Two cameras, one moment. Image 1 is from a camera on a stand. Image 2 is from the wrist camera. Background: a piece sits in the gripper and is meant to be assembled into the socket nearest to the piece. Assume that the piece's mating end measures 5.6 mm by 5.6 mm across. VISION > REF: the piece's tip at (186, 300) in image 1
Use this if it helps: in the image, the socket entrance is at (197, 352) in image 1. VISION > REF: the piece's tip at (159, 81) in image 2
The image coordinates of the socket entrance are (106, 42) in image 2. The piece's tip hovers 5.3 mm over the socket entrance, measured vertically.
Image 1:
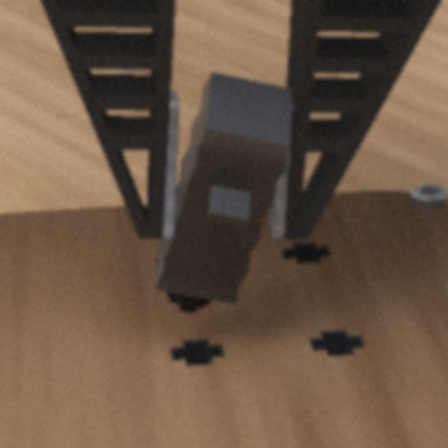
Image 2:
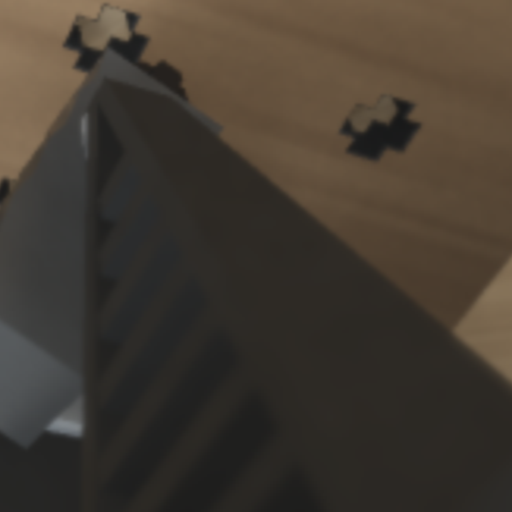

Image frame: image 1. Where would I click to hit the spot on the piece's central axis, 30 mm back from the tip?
(244, 125)
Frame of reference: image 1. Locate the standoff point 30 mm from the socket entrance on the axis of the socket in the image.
(190, 124)
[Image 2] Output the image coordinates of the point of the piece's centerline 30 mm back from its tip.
(11, 343)
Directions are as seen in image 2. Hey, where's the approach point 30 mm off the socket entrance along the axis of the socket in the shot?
(150, 285)
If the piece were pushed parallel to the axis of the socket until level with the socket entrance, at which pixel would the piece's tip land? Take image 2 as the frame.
(151, 46)
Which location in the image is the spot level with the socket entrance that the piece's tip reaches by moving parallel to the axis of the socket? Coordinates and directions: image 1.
(187, 338)
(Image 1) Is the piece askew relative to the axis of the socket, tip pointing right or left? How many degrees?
left, 14°
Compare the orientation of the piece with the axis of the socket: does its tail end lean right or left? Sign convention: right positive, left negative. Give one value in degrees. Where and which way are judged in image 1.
+14
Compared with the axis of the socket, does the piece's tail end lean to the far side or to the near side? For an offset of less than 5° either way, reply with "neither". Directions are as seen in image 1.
near side
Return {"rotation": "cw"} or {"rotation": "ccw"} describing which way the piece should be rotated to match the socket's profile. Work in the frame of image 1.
{"rotation": "ccw"}
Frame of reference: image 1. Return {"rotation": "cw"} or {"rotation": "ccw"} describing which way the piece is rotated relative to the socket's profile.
{"rotation": "cw"}
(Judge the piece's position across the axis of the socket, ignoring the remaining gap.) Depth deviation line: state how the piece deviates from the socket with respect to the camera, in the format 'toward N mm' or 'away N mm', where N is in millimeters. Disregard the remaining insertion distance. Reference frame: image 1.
away 3.6 mm
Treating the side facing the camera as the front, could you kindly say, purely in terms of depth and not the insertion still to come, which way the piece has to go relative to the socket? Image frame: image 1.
Toward the front
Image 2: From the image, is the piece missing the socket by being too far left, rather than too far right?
No
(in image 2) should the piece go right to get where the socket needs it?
no
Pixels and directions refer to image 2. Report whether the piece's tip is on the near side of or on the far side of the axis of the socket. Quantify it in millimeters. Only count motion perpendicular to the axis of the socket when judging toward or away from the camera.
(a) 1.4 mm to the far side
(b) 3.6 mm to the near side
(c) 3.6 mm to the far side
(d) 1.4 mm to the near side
a
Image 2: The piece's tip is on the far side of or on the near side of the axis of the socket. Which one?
far side
